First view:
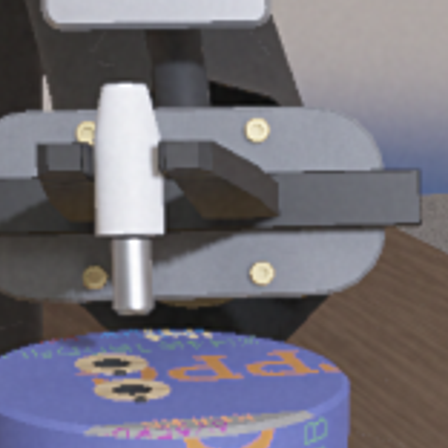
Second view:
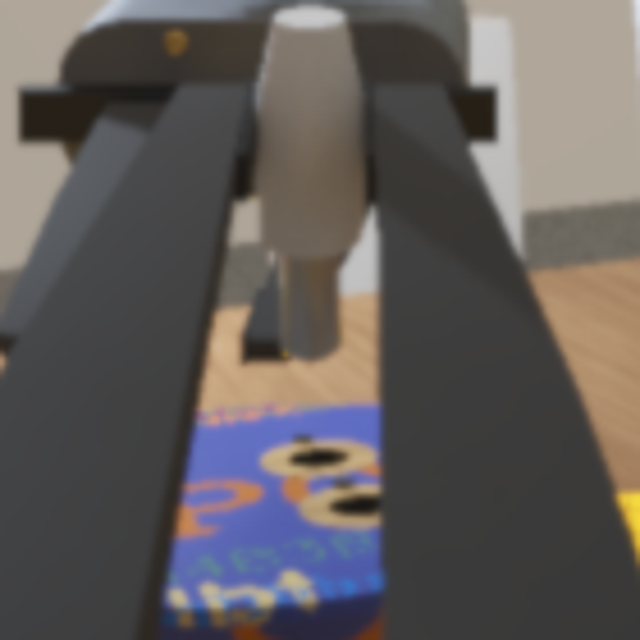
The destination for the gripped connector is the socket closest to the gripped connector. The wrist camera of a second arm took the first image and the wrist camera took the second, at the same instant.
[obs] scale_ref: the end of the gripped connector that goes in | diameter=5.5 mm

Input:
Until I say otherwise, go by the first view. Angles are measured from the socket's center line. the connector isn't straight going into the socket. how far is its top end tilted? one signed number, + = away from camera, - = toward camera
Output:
+13°
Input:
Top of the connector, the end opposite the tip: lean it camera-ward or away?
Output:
Camera-ward
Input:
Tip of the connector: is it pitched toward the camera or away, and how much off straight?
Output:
Toward, 13°
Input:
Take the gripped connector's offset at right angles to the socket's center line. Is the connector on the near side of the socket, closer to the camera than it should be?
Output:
No
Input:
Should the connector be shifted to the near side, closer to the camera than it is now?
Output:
Yes
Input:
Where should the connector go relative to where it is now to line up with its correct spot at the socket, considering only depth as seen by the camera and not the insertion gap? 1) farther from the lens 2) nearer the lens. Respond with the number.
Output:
2
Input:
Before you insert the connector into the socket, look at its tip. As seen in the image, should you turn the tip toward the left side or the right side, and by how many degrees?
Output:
The left side, 2 degrees
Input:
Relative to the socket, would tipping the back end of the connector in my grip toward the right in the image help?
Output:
Yes
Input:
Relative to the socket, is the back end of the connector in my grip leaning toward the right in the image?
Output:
No
